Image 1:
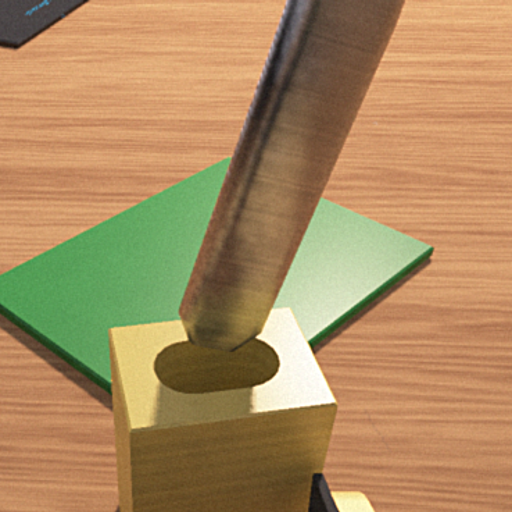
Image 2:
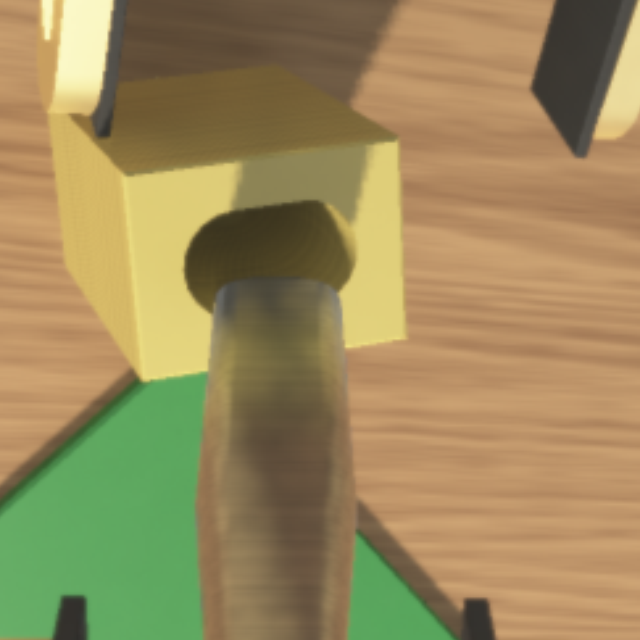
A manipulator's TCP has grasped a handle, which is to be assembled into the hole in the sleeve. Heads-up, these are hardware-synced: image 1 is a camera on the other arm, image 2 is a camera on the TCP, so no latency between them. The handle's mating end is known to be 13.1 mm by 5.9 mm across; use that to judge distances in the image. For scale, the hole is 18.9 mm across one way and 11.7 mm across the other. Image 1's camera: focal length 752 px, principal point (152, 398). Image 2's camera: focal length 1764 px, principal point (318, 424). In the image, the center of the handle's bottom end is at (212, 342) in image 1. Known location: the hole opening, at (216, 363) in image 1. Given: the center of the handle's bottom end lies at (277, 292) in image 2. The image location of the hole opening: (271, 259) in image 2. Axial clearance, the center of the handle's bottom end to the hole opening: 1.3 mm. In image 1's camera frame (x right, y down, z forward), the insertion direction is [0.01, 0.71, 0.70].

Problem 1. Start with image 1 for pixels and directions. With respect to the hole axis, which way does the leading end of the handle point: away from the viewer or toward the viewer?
Toward
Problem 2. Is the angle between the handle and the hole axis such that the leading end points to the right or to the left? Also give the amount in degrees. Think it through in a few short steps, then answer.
Leading end at (212, 342)
30 mm back along its center line: (287, 150)
If it were straight, that would be at (224, 153)
The difference has a component of 64.5 px to the right
At about 8.12 px/mm, that's 64.5 / 8.12 = 7.9 mm
Its rear end leans asin(7.9 / 30) = 15° that way, so its leading end points to the left
Final answer: Left, 15 deg
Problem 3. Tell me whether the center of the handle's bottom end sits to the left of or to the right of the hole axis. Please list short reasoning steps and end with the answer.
Leading end at (212, 342), hole at (216, 363)
Gap along the axis ≈ 1.3 mm
Pushed straight in, it lands at (211, 349)
Its miss has a component of 6.2 px to the left
Scale that way ≈ 6.71 px/mm
Offset = 6.2 / 6.71 = 0.9 mm
Final answer: Left
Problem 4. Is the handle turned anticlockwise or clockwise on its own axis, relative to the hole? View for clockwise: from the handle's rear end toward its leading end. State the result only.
Clockwise
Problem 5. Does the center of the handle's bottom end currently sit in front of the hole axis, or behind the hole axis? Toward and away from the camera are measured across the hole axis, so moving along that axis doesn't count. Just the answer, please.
Behind
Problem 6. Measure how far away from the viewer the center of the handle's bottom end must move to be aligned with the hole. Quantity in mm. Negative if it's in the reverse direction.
-3.1
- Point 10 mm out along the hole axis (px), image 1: (220, 309)
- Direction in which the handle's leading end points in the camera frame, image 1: [-0.27, 0.76, 0.59]
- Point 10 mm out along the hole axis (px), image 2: (300, 286)
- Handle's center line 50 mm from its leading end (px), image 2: (275, 531)
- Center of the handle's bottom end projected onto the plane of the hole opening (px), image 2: (274, 289)
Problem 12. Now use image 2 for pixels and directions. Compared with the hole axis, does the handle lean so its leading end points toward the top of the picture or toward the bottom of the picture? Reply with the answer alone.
Up
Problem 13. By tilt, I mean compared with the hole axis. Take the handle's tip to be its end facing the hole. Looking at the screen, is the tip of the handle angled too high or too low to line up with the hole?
Too high
